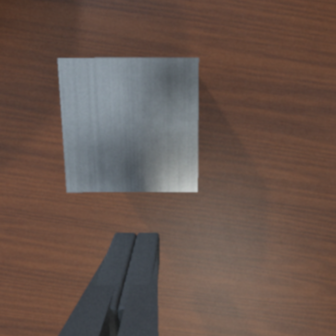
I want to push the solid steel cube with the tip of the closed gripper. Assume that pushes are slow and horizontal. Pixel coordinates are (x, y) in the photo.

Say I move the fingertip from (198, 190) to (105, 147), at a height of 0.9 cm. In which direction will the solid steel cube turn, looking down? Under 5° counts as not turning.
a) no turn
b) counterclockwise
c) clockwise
c
